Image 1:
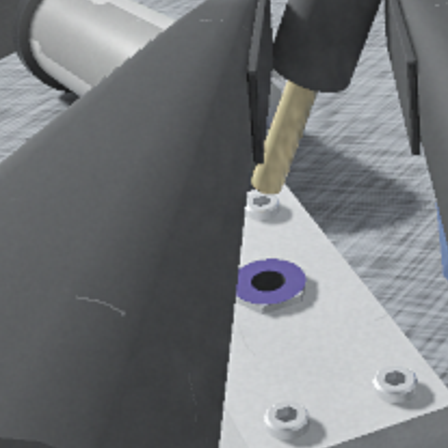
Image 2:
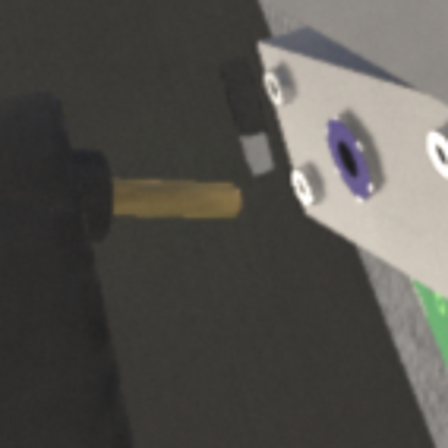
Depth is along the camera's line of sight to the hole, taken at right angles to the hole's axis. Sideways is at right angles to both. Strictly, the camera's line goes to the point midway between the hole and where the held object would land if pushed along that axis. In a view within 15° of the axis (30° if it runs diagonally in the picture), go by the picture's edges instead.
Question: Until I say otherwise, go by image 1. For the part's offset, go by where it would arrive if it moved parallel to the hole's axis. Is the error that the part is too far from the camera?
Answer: No

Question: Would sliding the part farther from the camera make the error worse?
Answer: No

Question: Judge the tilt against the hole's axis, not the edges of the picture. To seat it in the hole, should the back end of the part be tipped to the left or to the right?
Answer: left

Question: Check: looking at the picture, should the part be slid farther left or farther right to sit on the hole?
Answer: Farther left

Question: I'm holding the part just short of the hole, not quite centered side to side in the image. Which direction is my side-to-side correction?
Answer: Leftward.
